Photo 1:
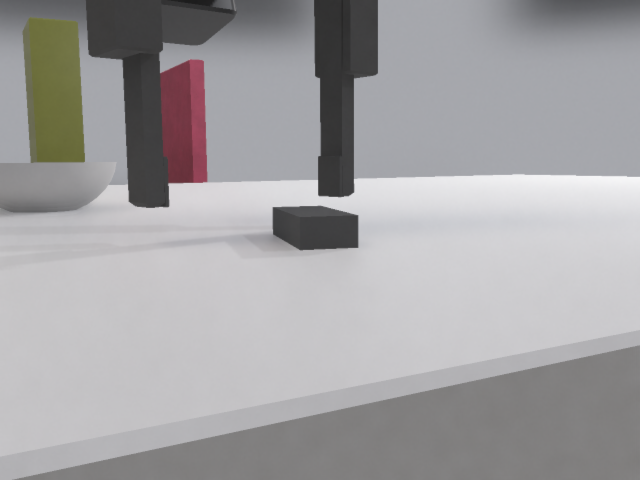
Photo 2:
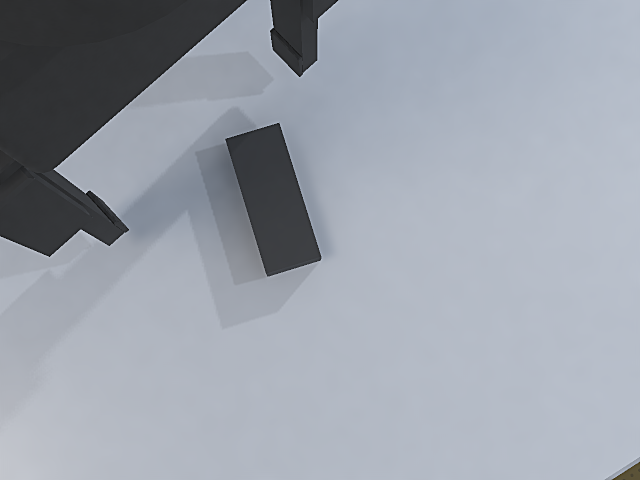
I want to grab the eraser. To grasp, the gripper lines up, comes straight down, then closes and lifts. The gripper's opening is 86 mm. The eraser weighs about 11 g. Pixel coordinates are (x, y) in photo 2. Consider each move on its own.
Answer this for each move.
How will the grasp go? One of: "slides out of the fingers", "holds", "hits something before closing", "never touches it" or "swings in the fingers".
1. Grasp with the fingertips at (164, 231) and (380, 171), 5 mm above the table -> holds
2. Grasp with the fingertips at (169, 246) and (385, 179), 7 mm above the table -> holds
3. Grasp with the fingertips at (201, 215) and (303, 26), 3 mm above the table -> slides out of the fingers
